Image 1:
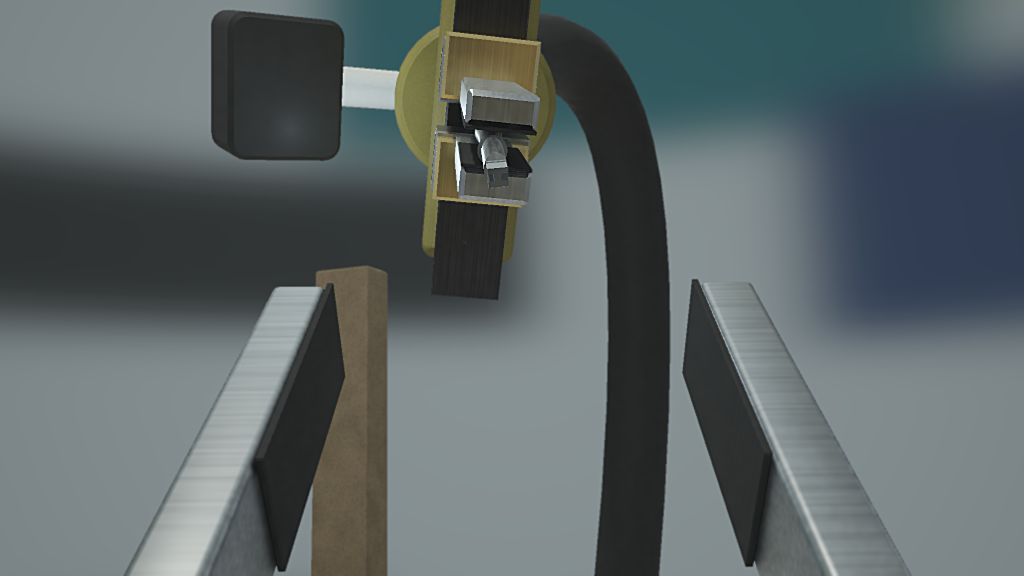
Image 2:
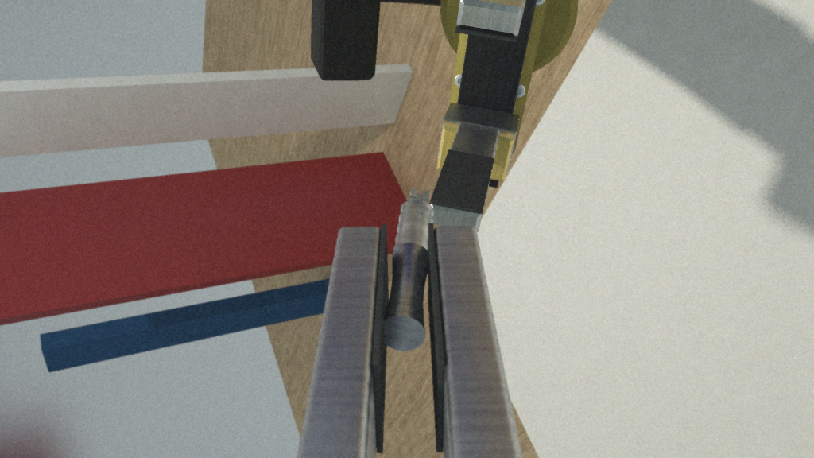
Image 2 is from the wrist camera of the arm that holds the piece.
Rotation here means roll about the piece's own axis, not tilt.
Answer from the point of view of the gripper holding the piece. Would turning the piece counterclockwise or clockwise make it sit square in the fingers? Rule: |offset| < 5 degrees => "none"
Counterclockwise
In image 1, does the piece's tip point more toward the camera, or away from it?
Toward
